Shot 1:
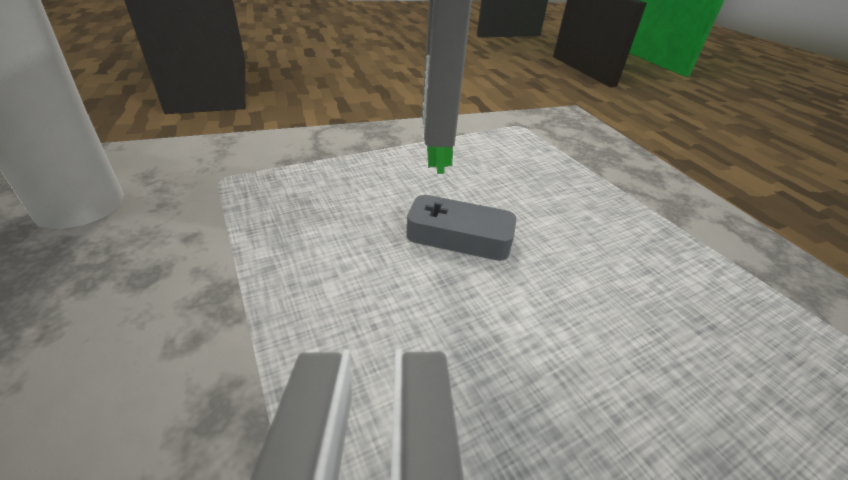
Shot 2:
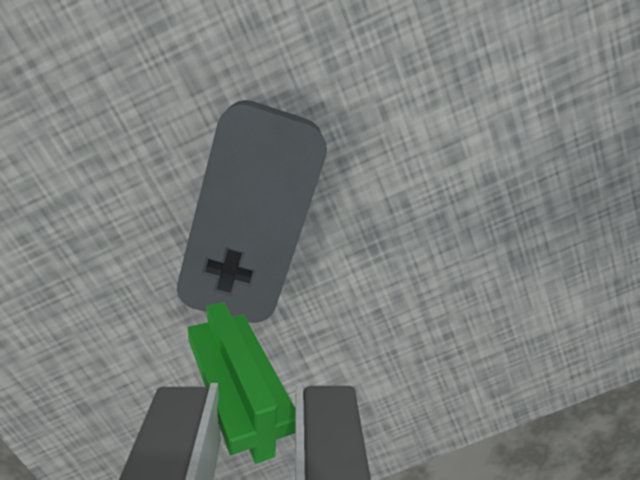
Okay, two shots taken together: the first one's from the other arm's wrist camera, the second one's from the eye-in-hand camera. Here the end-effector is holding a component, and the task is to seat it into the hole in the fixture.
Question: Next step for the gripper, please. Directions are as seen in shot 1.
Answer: Swing the component's rear end 4° to the right and 22° away from the viewer, pivoting on its leading end. Roll it 17° clockwise, as seen from its rear end. Then guide it straight in.
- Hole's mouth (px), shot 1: (435, 209)
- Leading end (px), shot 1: (440, 164)
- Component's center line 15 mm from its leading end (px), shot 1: (439, 149)
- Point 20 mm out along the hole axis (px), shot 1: (438, 185)
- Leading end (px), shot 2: (216, 326)
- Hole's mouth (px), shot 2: (229, 272)
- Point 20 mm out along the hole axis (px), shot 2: (222, 298)
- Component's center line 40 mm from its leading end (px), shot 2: (264, 432)
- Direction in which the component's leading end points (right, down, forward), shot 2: [-0.43, -0.44, 0.79]
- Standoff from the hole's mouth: 36.7 mm
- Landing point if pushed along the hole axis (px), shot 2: (229, 272)
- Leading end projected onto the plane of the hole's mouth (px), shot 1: (435, 209)
